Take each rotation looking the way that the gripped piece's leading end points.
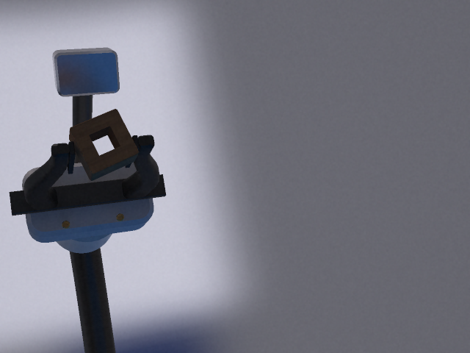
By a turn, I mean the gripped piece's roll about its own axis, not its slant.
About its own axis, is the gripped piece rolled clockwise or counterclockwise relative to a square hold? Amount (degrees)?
19° clockwise
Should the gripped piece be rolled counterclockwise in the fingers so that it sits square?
yes
